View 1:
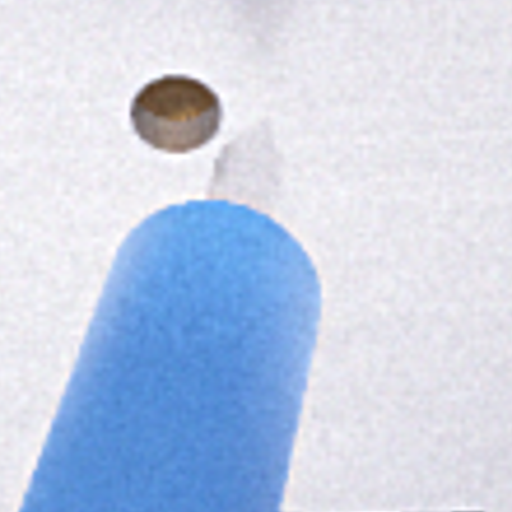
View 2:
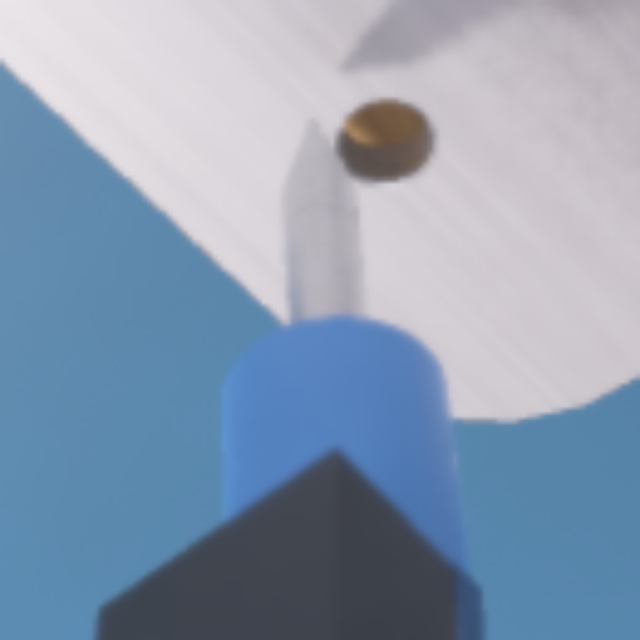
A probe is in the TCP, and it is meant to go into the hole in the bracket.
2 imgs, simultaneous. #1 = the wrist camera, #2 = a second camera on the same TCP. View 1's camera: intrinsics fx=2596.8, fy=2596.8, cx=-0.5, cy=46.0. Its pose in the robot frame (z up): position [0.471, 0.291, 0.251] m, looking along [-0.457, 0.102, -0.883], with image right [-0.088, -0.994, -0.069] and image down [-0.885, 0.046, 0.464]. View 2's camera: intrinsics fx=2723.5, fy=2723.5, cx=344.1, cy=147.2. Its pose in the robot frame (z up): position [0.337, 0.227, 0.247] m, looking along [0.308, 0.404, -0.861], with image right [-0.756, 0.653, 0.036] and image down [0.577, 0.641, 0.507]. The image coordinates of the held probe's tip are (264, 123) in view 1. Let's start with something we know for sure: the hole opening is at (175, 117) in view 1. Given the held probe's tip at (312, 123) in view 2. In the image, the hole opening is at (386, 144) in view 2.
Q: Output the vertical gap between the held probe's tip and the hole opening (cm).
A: 0.35 cm

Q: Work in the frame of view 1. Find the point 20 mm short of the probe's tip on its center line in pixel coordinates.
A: (222, 267)

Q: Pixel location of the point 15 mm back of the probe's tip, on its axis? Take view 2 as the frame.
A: (326, 291)

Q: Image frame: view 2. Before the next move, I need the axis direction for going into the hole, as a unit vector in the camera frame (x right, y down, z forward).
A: [-0.04, -0.51, 0.86]

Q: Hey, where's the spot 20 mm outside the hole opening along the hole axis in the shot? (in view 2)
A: (404, 325)

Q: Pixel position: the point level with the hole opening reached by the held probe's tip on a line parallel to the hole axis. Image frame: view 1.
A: (262, 97)

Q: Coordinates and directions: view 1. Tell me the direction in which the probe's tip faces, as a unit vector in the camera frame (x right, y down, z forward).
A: [0.21, -0.39, 0.90]

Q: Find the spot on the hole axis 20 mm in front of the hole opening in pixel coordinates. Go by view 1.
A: (172, 281)

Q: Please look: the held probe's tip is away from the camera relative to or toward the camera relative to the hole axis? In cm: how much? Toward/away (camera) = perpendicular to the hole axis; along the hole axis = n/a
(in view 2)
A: Toward, 0.39 cm

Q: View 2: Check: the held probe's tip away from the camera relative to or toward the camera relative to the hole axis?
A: Toward

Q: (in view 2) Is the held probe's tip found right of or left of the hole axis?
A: Left

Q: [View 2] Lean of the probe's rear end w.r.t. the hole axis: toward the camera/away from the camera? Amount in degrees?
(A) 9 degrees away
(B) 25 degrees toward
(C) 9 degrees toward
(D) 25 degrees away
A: A

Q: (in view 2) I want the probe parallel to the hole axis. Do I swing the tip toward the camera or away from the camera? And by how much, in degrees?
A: Away, 9 degrees

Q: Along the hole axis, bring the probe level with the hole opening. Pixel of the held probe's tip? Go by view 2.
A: (311, 95)

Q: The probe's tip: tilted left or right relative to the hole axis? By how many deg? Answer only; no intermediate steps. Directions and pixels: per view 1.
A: Right, 8 degrees
